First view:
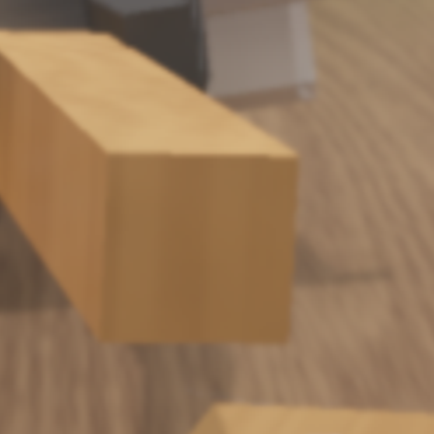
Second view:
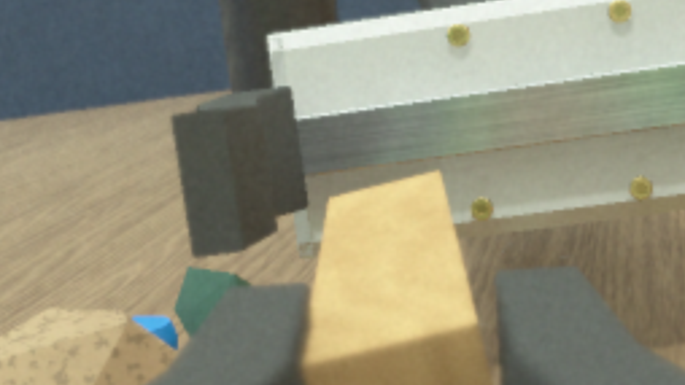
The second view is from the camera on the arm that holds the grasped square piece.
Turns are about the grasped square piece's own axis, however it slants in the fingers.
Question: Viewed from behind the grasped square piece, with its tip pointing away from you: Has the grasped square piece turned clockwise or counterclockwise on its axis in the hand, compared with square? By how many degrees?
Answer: Counterclockwise, 10°
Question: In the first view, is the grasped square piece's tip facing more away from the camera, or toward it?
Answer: Toward
